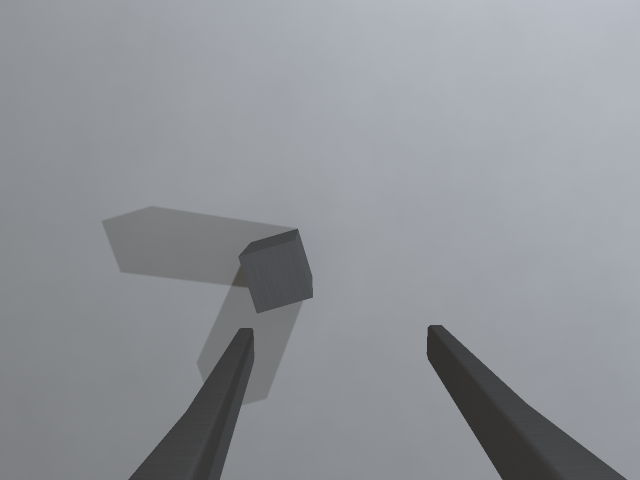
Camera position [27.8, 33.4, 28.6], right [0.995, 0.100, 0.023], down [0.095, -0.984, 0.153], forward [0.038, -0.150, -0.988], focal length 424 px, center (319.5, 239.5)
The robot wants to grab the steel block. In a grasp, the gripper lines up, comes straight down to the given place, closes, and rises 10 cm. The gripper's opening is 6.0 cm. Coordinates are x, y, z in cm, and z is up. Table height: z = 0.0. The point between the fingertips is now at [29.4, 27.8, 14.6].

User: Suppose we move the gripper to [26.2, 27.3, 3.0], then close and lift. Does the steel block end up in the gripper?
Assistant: Yes.

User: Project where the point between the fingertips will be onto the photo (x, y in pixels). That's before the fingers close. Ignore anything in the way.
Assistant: [275, 271]
